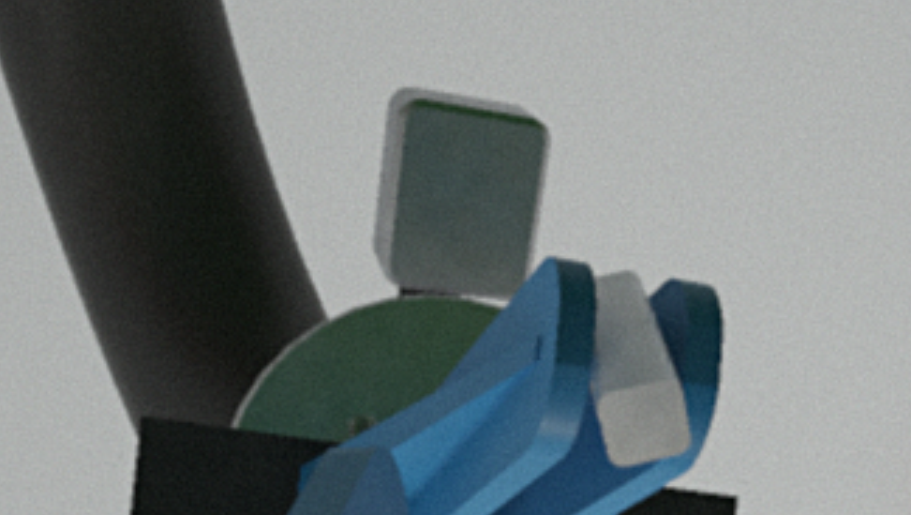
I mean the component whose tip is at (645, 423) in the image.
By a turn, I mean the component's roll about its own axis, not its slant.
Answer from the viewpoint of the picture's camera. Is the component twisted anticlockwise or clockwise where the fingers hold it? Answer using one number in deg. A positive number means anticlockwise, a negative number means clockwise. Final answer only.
+24
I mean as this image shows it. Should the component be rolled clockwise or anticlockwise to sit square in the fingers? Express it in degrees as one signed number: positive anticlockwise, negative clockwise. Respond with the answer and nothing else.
-24
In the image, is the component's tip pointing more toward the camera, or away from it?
Toward
